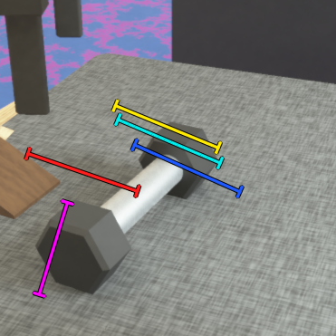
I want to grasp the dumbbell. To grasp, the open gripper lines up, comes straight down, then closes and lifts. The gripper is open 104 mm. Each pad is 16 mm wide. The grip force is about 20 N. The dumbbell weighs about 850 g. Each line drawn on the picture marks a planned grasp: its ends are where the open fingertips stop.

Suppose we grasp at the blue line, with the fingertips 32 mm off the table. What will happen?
It slips out of the fingers as they lift.
